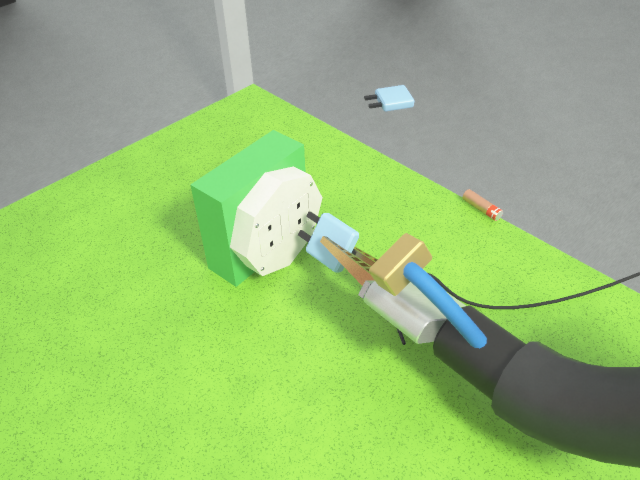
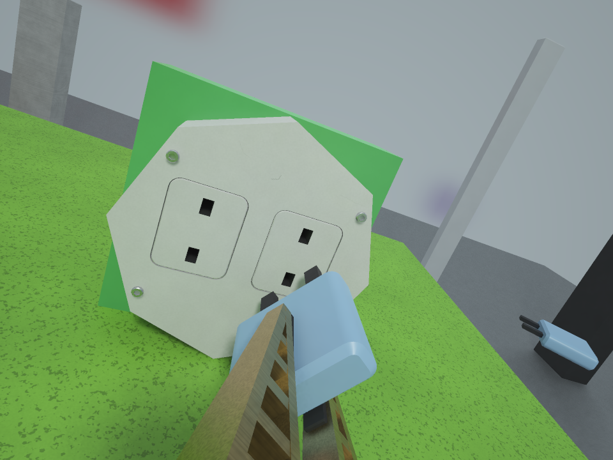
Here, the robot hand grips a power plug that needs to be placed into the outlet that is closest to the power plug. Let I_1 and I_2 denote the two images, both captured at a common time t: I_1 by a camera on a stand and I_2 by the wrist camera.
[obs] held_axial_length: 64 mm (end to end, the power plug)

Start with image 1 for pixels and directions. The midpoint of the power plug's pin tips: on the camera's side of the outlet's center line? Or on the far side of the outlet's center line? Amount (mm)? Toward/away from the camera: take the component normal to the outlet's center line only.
7.8 mm to the far side

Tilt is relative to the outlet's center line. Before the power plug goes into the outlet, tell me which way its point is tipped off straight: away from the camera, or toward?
Away

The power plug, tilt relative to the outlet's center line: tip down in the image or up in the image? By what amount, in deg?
5° up

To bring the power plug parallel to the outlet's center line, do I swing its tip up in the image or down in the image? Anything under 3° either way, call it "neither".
Down

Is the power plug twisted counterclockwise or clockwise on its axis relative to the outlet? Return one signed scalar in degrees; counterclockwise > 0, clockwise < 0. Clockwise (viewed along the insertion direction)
-37

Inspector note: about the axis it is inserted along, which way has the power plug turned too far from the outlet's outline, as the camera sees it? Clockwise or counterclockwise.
clockwise
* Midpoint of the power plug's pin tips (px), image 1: (303, 223)
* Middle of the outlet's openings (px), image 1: (299, 213)
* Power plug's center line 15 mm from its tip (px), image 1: (313, 230)
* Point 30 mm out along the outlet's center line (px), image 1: (321, 225)
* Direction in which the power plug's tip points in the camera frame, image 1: [-0.70, -0.48, 0.53]
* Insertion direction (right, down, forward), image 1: [-0.77, -0.43, 0.48]
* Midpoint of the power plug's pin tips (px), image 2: (290, 284)
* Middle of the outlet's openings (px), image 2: (296, 258)
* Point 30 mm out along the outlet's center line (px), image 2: (308, 295)
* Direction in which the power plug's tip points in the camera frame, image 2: [-0.07, -0.35, 0.94]
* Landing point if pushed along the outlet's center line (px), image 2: (289, 277)
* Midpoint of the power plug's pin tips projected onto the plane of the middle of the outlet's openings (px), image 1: (299, 220)

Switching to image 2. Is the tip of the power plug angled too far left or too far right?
Too far right
